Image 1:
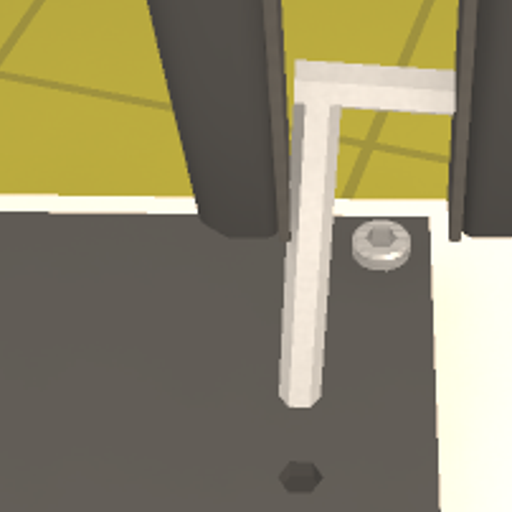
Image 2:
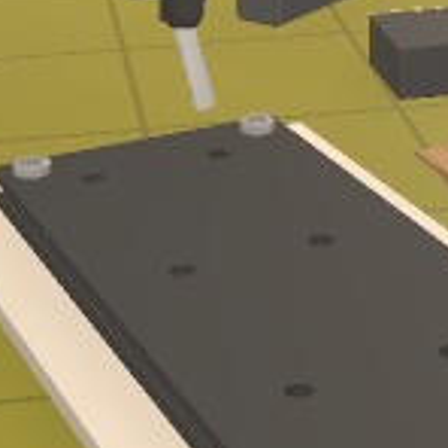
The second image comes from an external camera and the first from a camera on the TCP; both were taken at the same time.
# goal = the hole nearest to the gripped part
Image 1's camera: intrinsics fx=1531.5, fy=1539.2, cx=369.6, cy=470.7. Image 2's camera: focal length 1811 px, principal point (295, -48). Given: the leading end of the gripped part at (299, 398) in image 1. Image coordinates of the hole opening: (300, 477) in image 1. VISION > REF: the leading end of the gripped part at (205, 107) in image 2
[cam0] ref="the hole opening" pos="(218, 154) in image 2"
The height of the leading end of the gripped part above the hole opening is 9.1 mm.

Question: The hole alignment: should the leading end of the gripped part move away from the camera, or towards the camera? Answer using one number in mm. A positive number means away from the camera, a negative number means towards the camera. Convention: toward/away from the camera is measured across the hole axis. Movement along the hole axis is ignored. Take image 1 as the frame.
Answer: -2.2
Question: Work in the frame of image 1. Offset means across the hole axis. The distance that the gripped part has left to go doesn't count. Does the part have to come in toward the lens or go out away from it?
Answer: in
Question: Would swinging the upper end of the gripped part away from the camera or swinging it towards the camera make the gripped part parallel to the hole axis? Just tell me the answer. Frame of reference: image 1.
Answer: towards
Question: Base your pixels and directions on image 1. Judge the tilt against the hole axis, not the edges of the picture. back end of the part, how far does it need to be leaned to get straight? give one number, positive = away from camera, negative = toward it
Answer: -12°
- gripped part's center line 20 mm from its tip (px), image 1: (311, 208)
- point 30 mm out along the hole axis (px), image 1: (293, 247)
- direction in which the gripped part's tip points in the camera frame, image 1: [-0.08, 0.77, 0.63]
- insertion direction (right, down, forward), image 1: [-0.02, 0.62, 0.78]
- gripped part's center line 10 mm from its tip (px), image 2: (190, 54)
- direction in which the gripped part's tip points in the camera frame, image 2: [0.24, 0.93, 0.29]
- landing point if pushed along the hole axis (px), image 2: (207, 156)
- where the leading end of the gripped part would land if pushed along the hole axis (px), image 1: (301, 459)
